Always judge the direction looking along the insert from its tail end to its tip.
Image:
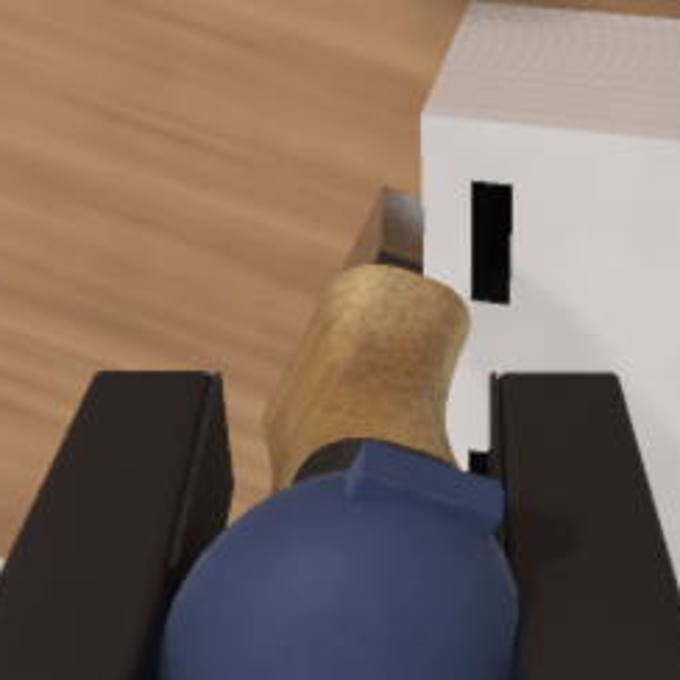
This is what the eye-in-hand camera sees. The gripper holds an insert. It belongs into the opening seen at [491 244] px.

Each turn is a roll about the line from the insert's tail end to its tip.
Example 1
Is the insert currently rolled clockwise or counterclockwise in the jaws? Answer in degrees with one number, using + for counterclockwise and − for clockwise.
-23.7
